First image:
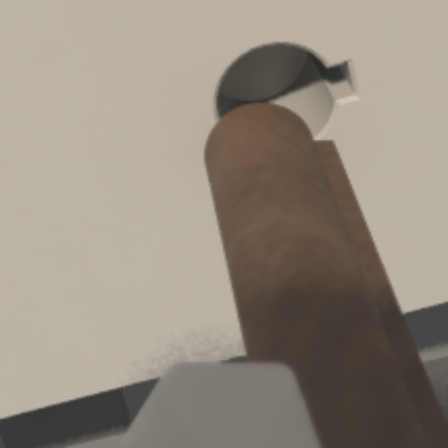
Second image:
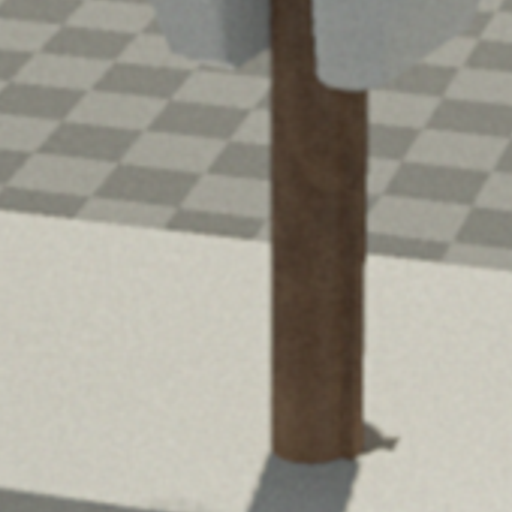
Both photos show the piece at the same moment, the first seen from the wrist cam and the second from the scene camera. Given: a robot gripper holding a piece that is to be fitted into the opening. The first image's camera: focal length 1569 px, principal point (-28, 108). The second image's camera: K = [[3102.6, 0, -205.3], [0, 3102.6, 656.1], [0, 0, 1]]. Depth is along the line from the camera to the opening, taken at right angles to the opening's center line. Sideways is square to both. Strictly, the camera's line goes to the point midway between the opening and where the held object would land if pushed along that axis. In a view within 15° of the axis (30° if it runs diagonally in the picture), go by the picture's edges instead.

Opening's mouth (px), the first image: (276, 101)
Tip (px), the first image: (259, 153)
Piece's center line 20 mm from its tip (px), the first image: (302, 302)
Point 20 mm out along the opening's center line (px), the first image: (340, 239)
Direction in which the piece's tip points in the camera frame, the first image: [0.04, -0.40, 0.92]
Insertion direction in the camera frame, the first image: [0.00, -0.39, 0.92]
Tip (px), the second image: (310, 446)
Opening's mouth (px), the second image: (339, 436)
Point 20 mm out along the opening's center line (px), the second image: (351, 241)
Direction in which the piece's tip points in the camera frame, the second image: [0.08, 0.86, 0.50]
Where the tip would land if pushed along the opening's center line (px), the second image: (310, 449)
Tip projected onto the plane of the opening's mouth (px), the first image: (258, 151)
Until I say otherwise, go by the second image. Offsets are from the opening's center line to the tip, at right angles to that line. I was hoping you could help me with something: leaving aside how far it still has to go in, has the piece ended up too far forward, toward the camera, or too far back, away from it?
forward
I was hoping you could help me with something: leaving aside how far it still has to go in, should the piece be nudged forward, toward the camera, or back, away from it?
back
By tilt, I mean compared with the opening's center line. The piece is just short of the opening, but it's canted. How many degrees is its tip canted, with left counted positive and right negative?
-2°
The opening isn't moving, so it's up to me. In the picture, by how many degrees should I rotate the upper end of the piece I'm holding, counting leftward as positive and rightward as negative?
-2°
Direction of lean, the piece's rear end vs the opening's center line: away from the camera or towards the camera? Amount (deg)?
1 degree away
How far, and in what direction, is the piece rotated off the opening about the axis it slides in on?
16 degrees clockwise
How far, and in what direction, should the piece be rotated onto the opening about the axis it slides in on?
16 degrees counterclockwise
